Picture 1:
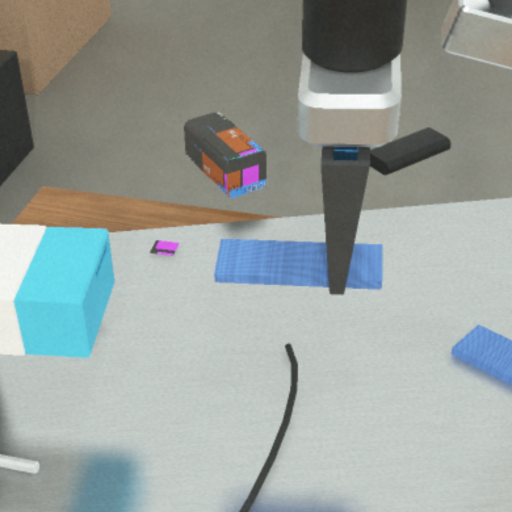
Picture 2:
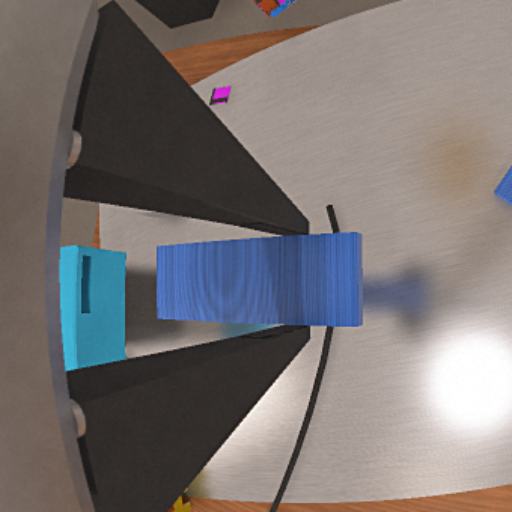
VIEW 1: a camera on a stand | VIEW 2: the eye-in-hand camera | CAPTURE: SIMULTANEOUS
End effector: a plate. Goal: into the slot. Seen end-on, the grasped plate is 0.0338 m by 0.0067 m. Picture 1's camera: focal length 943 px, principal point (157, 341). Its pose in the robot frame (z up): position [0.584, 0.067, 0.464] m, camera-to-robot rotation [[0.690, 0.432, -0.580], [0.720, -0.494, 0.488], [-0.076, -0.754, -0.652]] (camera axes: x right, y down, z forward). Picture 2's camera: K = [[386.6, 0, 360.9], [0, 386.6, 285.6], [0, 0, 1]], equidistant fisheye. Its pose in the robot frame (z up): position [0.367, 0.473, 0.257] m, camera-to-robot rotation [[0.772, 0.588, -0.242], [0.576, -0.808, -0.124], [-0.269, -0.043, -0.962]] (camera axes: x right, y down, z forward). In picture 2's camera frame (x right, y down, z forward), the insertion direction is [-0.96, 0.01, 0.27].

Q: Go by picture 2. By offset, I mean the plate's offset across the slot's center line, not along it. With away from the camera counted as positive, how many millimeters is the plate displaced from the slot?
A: -4.3 mm

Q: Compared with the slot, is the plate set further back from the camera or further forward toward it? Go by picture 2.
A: Further forward

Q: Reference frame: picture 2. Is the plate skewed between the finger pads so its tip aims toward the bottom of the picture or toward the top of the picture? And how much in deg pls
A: 0°

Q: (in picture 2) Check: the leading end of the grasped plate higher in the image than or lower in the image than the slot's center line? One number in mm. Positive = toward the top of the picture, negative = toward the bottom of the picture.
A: 0.5

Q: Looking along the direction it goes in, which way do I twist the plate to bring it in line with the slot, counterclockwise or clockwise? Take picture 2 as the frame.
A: Twist it 4° clockwise.

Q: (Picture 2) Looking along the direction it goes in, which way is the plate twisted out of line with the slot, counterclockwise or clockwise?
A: It's twisted 4° counterclockwise out of line.
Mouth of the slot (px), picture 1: (102, 261)
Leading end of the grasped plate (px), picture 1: (217, 260)
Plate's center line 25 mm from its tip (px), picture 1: (258, 261)
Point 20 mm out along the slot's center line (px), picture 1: (133, 262)
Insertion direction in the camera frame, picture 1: [-0.98, -0.06, 0.18]
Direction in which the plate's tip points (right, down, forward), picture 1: [-0.98, -0.06, 0.18]
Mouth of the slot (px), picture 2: (86, 284)
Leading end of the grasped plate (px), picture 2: (160, 282)
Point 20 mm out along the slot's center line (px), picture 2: (104, 284)
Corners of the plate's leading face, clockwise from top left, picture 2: (156, 246), (165, 247), (166, 317), (157, 318)
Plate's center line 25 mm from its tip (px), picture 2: (200, 281)
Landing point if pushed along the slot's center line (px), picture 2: (80, 283)
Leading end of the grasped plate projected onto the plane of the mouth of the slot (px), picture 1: (101, 255)

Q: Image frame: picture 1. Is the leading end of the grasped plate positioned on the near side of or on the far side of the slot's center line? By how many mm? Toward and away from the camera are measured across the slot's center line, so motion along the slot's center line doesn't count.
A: 2.4 mm to the near side

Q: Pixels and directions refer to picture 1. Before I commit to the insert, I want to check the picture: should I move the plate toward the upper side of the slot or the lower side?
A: Move it toward the lower side in the picture.

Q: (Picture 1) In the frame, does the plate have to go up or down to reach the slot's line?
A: It has to go down in the frame.
